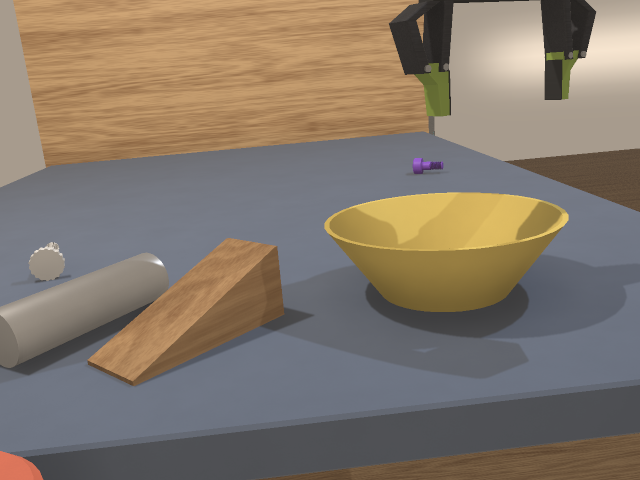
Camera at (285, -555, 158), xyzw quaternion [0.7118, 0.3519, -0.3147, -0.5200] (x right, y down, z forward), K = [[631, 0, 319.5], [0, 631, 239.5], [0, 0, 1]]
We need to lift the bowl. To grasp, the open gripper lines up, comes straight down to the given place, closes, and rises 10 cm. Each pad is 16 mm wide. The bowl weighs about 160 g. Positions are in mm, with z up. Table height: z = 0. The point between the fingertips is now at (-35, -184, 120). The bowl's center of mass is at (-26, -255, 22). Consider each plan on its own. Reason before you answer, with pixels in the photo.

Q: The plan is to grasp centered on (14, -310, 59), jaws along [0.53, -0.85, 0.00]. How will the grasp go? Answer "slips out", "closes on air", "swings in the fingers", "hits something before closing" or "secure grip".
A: Open fingertips: (393, 262) and (444, 212)
Their height above the table: 59 mm
Way in: clear.
Between the pads: nothing. They close 6 mm short of it.
Answer: closes on air

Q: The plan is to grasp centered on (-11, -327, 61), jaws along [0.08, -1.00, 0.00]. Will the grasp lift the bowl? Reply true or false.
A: Open fingertips: (301, 249) and (432, 211)
Their height above the table: 61 mm
Way in: clear.
Between the pads: nothing. They close 9 mm short of it.
Answer: false
